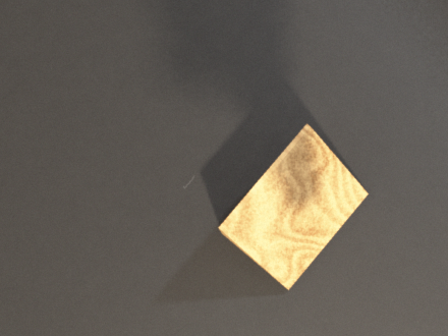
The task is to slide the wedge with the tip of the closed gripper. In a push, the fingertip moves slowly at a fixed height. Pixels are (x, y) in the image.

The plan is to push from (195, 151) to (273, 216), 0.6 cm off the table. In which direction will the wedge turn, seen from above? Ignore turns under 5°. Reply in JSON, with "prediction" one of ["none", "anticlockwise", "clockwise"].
{"prediction": "anticlockwise"}
